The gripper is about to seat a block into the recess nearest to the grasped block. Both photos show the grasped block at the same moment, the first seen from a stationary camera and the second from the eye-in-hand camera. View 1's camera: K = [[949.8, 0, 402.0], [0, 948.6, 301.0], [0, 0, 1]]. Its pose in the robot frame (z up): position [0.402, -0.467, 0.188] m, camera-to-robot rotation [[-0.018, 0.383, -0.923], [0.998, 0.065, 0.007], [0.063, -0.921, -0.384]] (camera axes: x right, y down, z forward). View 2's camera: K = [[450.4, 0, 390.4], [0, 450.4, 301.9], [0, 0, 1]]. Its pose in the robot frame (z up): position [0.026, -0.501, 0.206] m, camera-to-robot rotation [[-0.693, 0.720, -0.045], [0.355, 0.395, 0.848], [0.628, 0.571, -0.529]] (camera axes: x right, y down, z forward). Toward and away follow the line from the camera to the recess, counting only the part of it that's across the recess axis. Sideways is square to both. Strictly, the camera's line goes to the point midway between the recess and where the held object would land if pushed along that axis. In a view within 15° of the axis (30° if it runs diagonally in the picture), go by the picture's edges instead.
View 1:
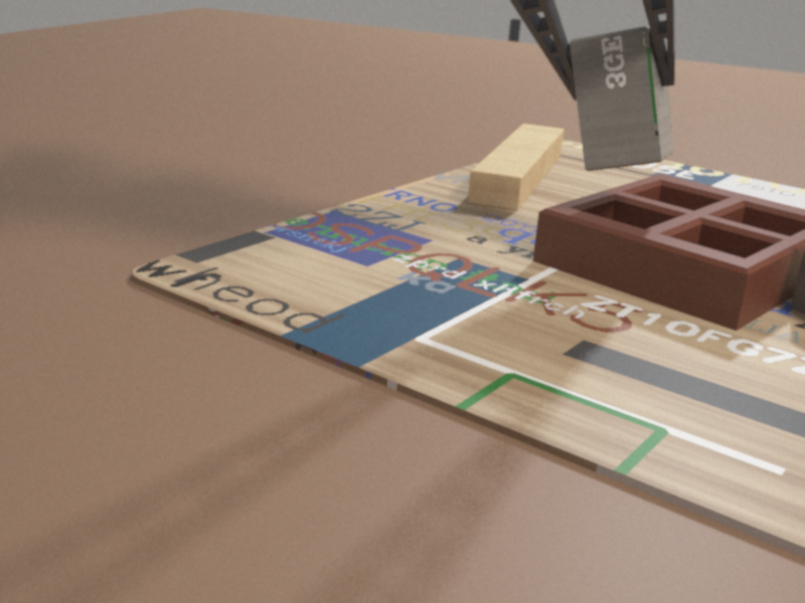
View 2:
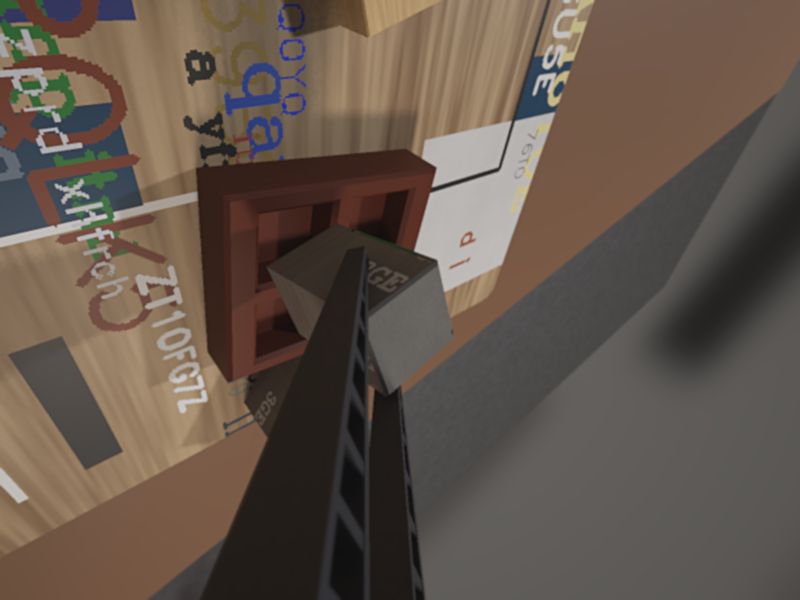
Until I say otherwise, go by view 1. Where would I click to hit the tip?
(630, 162)
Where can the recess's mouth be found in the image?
(628, 210)
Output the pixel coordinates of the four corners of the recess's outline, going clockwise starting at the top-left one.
(575, 207), (615, 195), (680, 213), (642, 227)
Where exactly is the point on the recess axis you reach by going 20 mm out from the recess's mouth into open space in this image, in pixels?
(636, 162)
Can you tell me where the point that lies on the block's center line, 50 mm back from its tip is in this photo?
(616, 34)
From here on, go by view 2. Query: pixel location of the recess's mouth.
(297, 246)
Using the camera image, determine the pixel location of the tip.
(316, 278)
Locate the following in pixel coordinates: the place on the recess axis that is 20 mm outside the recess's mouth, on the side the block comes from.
(326, 274)
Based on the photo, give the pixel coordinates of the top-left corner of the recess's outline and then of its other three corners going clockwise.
(262, 216), (336, 204), (326, 269), (259, 288)
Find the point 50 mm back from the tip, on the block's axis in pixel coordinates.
(412, 330)
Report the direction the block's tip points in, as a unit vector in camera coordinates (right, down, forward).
[-0.65, -0.33, 0.69]
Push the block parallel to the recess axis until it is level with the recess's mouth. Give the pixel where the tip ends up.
(286, 248)
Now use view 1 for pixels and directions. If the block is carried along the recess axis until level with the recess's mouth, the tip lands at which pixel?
(622, 212)
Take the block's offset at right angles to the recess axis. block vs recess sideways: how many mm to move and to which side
2.2 mm, right
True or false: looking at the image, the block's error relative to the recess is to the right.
False
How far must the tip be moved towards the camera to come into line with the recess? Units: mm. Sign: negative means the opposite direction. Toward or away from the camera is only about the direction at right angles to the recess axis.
-4.2
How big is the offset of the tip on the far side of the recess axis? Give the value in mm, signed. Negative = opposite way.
-4.2
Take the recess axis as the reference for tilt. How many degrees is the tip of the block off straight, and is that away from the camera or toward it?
7.4°, toward the camera
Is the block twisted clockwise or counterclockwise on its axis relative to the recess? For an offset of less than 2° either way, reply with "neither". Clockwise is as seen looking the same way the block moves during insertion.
counterclockwise
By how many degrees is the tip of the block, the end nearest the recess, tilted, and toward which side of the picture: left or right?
15.0° to the right
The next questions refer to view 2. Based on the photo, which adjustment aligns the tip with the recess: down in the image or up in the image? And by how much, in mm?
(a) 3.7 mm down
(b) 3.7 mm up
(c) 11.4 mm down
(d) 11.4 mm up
b
